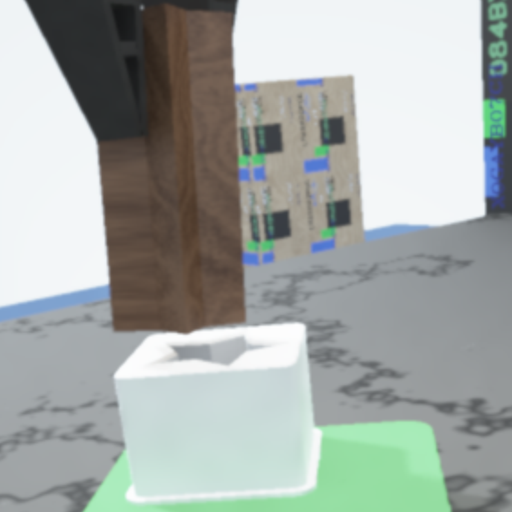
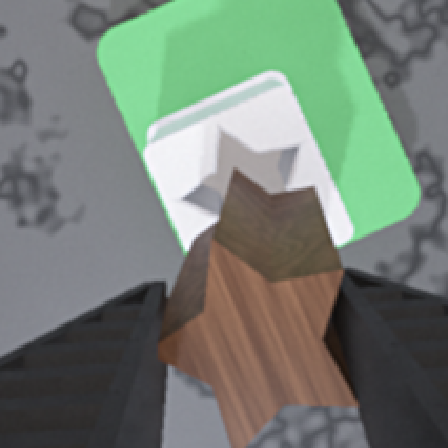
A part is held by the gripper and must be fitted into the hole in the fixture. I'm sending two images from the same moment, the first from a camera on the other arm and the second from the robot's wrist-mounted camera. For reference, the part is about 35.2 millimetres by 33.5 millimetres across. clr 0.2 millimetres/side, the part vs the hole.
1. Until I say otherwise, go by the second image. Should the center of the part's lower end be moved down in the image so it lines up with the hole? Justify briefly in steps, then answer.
Tip at (262, 231), hole at (248, 192)
Gap along the axis ≈ 7.4 mm
Pushed straight in, it lands at (261, 224)
Its miss has a component of 31.6 px down in the image
Scale that way ≈ 3.65 px/mm
Offset = 31.6 / 3.65 = 8.7 mm
Answer: No
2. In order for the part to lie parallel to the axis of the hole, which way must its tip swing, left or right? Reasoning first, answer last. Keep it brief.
Tip at (262, 231)
50 mm back along its center line: (260, 293)
If it were straight, that would be at (279, 302)
The difference has a component of 18.6 px left
At about 5.1 px/mm, that's 18.6 / 5.1 = 3.6 mm
Its rear end leans asin(3.6 / 50) = 4° that way, so its tip points right
Answer: Left
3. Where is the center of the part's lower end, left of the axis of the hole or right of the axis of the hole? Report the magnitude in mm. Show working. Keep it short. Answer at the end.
Tip at (262, 231), hole at (248, 192)
Gap along the axis ≈ 7.4 mm
Pushed straight in, it lands at (261, 224)
Its miss has a component of 12.5 px right
Scale that way ≈ 3.66 px/mm
Offset = 12.5 / 3.66 = 3.4 mm
Answer: 3.4 mm right
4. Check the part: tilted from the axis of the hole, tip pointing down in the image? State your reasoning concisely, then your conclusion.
Tip at (262, 231)
50 mm back along its center line: (260, 293)
If it were straight, that would be at (279, 302)
The difference has a component of 8.9 px up in the image
At about 5.1 px/mm, that's 8.9 / 5.1 = 1.7 mm
Its rear end leans asin(1.7 / 50) = 2° that way, so its tip points down in the image
Answer: Yes
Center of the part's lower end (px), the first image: (178, 323)
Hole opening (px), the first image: (215, 348)
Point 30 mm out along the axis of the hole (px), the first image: (201, 236)
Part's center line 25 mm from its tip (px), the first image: (171, 229)
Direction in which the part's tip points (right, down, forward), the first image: [0.03, 0.95, 0.30]
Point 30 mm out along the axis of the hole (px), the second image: (254, 221)
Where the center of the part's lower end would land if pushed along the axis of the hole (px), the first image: (181, 350)
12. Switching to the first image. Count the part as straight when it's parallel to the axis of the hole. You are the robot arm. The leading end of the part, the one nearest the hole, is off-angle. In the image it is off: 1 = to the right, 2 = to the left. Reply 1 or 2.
2
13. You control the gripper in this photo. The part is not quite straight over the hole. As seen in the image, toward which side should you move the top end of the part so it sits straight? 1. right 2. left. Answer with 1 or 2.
2
